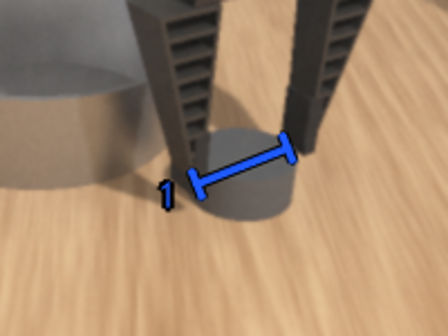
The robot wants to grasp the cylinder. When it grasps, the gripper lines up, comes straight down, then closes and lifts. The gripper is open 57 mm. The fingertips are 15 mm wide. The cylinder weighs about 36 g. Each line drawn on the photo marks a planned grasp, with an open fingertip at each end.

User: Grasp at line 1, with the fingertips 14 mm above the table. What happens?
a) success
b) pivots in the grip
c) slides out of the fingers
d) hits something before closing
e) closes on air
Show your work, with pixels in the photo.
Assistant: Open fingertips: (196, 184) and (287, 148)
Way in: clear.
The fingers overlap it by 7 mm from their tips.
Width at the pads: 48 mm
Once gripped, the pads press on it head-on.
Weight: about 36 g
Center of mass: (241, 173), 1 mm horizontally from the middle of where it's gripped
The pads can hold that.
Answer: a
